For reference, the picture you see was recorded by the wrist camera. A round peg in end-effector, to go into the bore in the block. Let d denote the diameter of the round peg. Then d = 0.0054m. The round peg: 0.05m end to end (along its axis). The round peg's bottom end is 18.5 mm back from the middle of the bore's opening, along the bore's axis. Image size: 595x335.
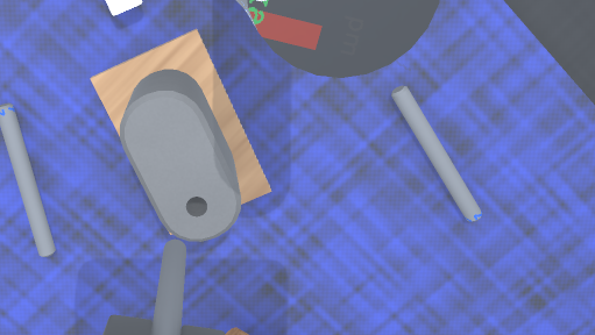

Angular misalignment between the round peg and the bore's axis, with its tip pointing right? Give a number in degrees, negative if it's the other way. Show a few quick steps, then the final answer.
Tip at (175, 248)
30 mm back along its center line: (167, 318)
If it were straight, that would be at (170, 323)
The difference has a component of 3.2 px left
At about 5.3 px/mm, that's 3.2 / 5.3 = 0.6 mm
Its tail end leans asin(0.6 / 30) = 1° that way, so its tip points right
Answer: 1
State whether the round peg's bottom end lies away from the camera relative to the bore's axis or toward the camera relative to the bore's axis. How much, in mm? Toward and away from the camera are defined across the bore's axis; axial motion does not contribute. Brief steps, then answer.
Tip at (175, 248), bore at (196, 206)
Gap along the axis ≈ 18.5 mm
Pushed straight in, it lands at (177, 215)
Its miss has a component of 9.3 px away from the camera
Scale that way ≈ 3.53 px/mm
Offset = 9.3 / 3.53 = 2.6 mm
Answer: 2.6 mm away
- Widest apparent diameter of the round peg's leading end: 16 px
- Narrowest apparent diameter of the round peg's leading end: 15 px
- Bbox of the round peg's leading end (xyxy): [167, 240, 183, 256]
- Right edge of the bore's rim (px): (207, 206)
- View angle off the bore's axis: 24°
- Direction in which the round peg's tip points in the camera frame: [0.01, -0.20, 0.98]
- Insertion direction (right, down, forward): [-0.01, -0.23, 0.97]
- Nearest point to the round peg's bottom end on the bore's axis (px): (197, 238)
